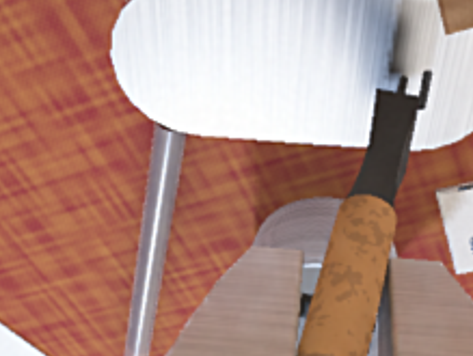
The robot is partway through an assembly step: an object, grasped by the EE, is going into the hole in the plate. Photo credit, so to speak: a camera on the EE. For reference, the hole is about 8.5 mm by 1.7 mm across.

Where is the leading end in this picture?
(401, 94)
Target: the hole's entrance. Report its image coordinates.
(424, 90)
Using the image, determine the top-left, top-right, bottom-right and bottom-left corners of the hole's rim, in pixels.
(423, 69), (433, 70), (425, 110), (415, 109)
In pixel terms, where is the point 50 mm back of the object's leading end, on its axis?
(348, 301)
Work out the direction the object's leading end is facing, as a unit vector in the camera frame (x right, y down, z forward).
[0.24, -0.74, 0.63]
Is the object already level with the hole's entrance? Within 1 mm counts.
Yes
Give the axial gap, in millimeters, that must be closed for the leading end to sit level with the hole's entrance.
0 mm
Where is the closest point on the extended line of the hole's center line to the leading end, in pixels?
(424, 91)
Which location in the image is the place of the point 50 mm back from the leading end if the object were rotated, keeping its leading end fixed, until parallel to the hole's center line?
(411, 300)
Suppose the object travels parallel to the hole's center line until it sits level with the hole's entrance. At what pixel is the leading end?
(401, 93)
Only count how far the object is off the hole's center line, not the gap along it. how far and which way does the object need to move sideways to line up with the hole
4 mm right
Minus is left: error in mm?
-4 mm
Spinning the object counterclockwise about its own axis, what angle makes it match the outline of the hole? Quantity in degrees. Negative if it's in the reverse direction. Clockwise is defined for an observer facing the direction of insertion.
0
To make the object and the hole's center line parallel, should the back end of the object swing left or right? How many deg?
Right, 10°
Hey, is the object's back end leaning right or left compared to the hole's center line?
Left
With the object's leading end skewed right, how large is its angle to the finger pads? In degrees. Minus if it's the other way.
+10
